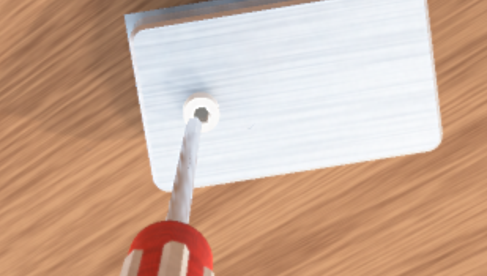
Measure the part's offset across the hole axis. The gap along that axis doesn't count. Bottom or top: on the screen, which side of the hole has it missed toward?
top
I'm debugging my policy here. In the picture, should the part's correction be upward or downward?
Downward
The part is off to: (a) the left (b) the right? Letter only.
a
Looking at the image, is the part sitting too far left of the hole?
Yes
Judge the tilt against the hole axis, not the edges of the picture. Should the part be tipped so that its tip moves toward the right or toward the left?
Its tip should move toward the left.
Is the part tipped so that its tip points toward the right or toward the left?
Its tip points toward the right.
